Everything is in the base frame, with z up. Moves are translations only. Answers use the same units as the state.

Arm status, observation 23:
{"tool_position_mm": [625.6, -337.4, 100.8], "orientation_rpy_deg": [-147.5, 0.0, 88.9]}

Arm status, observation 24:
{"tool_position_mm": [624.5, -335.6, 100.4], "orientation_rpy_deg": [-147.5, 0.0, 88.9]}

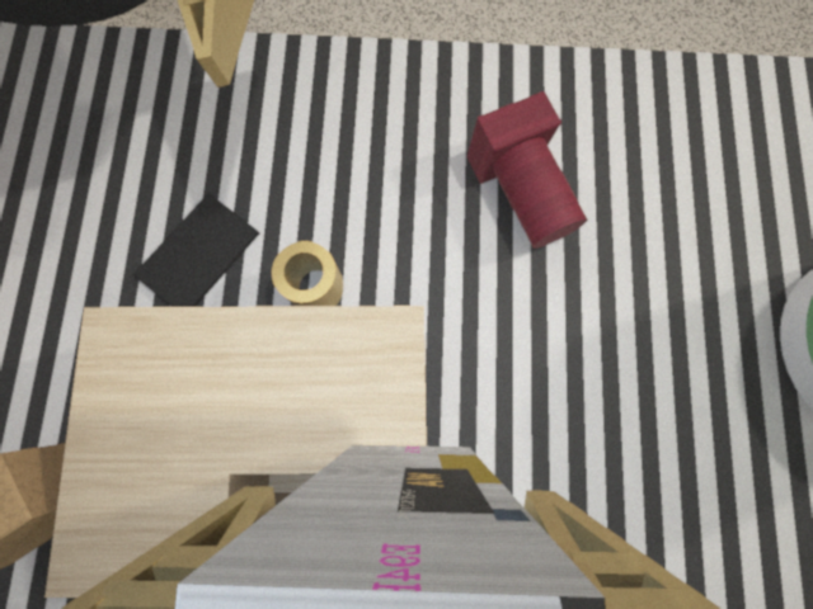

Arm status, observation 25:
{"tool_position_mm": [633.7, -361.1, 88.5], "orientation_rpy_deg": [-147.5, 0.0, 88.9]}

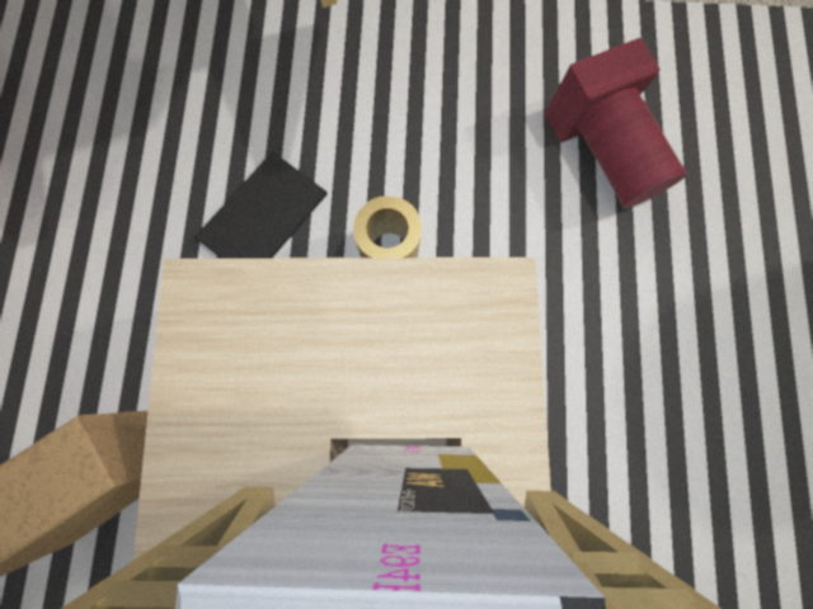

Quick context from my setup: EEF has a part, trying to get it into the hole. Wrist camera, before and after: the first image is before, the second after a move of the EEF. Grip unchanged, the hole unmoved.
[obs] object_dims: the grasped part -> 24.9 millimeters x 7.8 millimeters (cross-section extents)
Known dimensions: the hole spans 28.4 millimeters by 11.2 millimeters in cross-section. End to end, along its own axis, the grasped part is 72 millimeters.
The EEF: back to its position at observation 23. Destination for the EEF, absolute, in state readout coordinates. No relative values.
[625.6, -337.4, 100.8]

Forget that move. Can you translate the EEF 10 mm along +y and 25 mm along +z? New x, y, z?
[633.7, -351.1, 113.5]

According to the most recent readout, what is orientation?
[-147.5, 0.0, 88.9]
